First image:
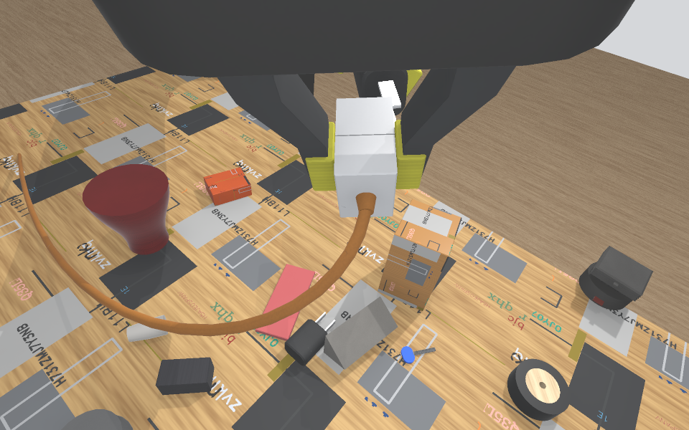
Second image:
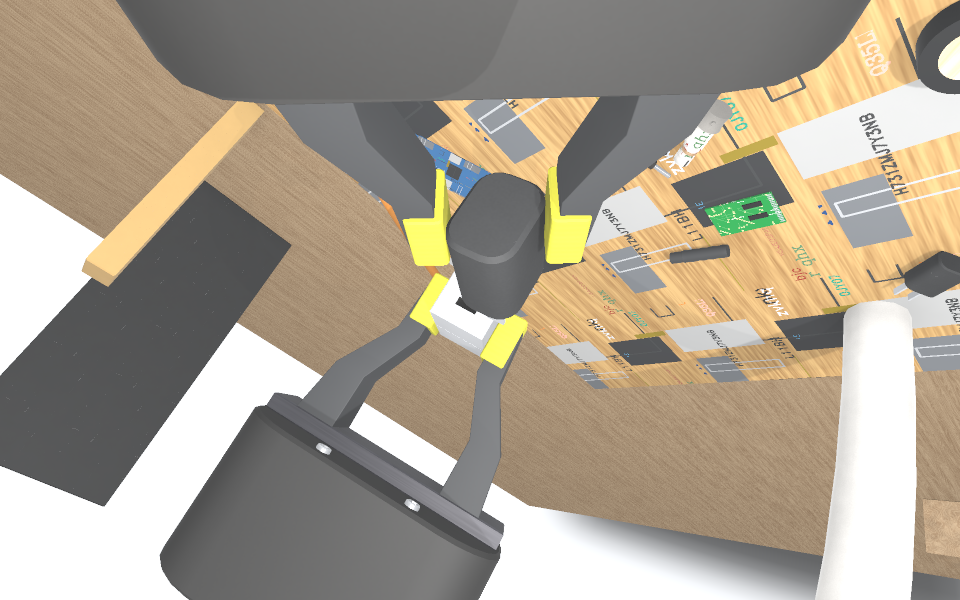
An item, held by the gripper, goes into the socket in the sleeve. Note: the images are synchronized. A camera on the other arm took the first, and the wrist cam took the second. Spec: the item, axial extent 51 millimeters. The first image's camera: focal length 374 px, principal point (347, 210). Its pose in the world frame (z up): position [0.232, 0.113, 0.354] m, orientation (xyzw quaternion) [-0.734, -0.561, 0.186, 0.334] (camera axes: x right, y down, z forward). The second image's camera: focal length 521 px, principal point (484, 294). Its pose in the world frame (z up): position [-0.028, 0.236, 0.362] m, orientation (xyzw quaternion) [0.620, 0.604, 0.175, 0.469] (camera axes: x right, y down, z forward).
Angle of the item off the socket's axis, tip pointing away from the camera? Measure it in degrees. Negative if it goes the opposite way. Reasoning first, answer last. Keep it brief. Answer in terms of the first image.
Tip at (392, 120)
30 mm back along its center line: (379, 78)
If it were straight, that would be at (389, 71)
The difference has a component of 6.1 px further from the camera
At about 1.82 px/mm, that's 6.1 / 1.82 = 3.4 mm
Its tail end leans asin(3.4 / 30) = 7° that way, so its tip points nearer to the camera
Answer: -7
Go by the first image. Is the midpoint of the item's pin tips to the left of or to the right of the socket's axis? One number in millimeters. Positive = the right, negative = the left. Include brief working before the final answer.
Tip at (392, 120), socket at (364, 124)
Gap along the axis ≈ 1.3 mm
Pushed straight in, it lands at (392, 123)
Its miss has a component of 28.4 px to the right
Scale that way ≈ 2.49 px/mm
Offset = 28.4 / 2.49 = 11.4 mm
Answer: 11.4
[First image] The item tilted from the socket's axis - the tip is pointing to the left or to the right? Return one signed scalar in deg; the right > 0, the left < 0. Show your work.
Tip at (392, 120)
30 mm back along its center line: (379, 78)
If it were straight, that would be at (389, 71)
The difference has a component of 9.8 px to the left
At about 2.24 px/mm, that's 9.8 / 2.24 = 4.4 mm
Its tail end leans asin(4.4 / 30) = 8° that way, so its tip points to the right
Answer: 8
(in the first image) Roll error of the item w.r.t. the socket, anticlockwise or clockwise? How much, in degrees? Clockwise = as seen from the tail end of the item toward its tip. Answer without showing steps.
Anticlockwise, 1 degree
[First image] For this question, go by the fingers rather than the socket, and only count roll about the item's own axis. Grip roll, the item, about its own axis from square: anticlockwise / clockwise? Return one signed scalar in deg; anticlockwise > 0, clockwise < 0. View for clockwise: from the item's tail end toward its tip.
-30
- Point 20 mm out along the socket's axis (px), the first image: (363, 89)
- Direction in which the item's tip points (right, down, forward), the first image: [0.12, 0.78, -0.61]
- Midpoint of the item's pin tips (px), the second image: (505, 304)
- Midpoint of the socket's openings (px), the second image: (476, 290)
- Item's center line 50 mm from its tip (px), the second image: (495, 216)
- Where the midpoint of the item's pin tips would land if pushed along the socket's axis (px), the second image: (505, 305)
